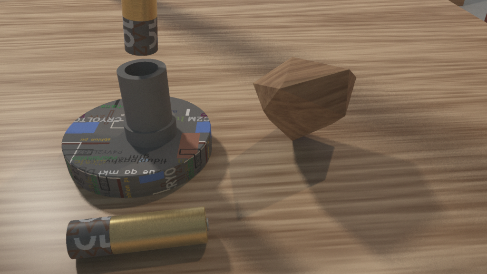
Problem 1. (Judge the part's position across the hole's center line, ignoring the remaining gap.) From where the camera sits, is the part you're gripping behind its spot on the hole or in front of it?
Behind

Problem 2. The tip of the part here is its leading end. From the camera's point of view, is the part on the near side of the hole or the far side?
The far side.

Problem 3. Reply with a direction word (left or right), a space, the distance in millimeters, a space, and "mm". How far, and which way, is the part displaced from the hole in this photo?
right 1.6 mm

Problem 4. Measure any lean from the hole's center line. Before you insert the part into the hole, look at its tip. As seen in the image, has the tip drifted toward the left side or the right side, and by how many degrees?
The left side, 5.5 degrees

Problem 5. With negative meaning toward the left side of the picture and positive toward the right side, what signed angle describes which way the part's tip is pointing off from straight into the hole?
-5.5°

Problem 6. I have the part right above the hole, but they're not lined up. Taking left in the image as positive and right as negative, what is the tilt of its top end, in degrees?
-5.5°
